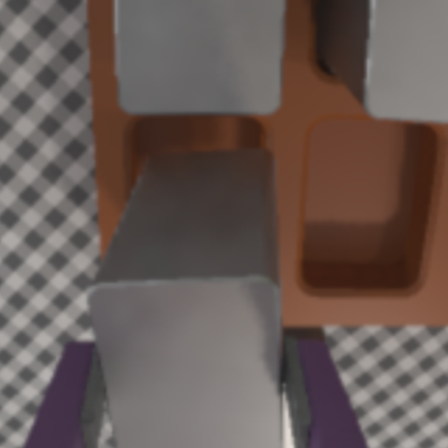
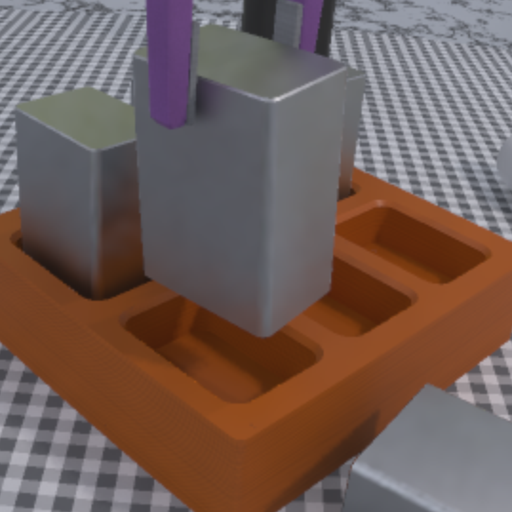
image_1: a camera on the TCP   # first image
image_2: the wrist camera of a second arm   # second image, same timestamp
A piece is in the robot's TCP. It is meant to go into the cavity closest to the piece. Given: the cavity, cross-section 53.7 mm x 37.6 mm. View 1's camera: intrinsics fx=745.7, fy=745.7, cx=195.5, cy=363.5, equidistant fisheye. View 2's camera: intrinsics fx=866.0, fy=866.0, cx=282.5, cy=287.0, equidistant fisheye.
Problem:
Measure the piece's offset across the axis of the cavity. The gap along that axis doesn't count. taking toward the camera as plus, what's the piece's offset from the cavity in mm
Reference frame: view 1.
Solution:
-1 mm
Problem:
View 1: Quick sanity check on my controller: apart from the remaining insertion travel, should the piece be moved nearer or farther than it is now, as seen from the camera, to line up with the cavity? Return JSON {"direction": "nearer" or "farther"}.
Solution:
{"direction": "nearer"}
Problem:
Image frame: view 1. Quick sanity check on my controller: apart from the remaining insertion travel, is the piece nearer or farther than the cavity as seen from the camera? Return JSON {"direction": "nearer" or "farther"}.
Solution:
{"direction": "farther"}
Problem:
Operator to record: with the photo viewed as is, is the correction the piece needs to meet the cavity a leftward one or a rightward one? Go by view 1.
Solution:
Leftward
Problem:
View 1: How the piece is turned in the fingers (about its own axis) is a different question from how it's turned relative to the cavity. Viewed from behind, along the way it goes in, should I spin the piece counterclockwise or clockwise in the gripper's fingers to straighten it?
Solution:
clockwise
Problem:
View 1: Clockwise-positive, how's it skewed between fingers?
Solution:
-5.3°
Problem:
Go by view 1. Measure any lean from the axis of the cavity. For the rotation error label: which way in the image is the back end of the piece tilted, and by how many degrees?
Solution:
Left, 4.9°
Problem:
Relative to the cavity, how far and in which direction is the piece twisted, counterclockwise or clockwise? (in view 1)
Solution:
It's twisted 5.3° counterclockwise.
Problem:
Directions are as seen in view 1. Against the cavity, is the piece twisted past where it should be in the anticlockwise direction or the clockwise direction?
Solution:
anticlockwise
